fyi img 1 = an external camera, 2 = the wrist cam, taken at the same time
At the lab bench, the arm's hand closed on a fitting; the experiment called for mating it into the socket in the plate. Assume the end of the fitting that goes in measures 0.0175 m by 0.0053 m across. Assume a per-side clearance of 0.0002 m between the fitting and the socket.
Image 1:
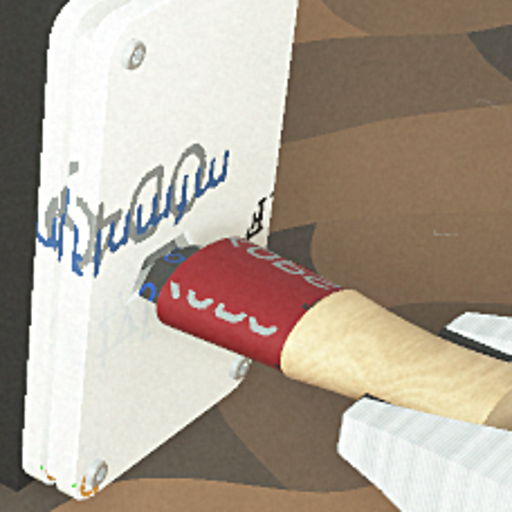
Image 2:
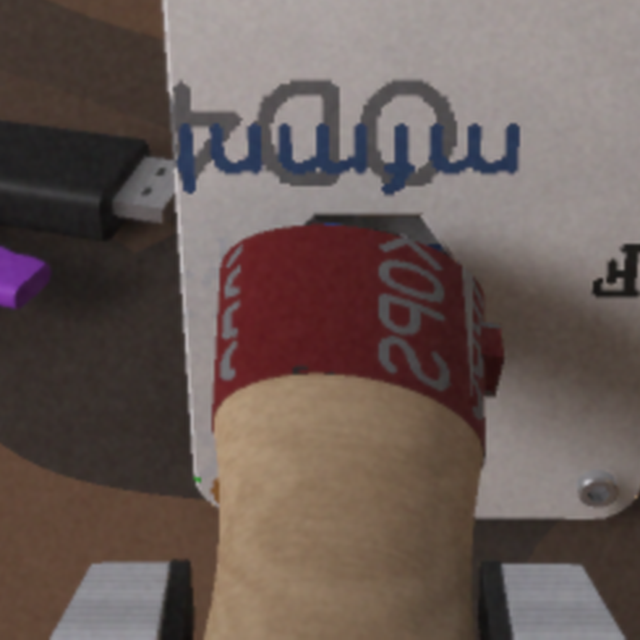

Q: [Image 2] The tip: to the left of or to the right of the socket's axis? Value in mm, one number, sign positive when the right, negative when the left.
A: -1.7

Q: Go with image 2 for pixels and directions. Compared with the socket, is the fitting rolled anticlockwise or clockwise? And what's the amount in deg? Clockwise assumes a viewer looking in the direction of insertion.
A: clockwise, 9.0°

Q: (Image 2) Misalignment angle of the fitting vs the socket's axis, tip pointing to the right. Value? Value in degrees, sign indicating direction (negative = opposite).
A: +1.4
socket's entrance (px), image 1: (165, 261)
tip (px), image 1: (171, 266)
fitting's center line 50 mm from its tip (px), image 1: (449, 390)
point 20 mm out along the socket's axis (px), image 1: (271, 308)
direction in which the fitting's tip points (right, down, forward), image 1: [-0.73, -0.37, 0.58]
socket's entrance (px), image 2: (368, 241)
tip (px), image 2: (353, 246)
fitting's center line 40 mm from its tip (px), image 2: (344, 553)
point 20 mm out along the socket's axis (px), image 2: (373, 367)
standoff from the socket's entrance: 2.3 mm
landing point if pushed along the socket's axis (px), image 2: (353, 234)
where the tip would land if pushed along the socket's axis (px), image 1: (159, 260)

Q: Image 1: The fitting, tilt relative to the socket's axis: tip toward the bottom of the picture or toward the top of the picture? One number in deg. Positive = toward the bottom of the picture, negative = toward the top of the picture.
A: -0.5

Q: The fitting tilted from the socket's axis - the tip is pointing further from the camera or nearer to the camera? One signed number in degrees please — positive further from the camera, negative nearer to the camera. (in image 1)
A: +1.4
